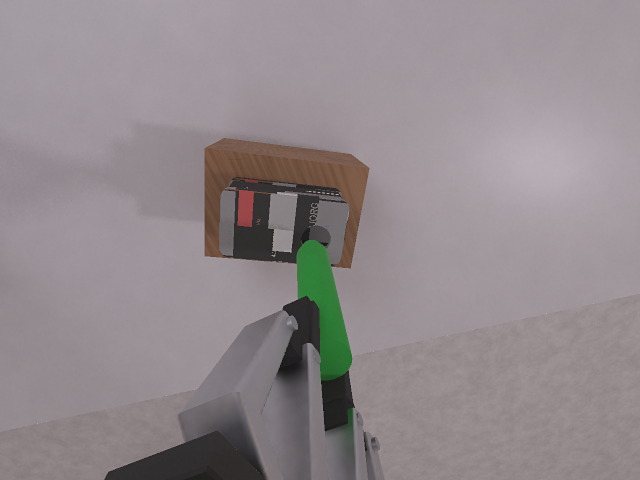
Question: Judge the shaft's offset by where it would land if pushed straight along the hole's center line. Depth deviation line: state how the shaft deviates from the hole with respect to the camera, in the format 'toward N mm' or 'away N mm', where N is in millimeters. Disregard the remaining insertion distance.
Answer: away 1.2 mm
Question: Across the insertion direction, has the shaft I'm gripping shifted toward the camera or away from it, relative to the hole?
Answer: It has shifted away from the camera.
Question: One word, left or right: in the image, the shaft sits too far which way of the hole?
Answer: left
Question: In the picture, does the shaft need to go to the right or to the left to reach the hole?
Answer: It needs to go to the right.
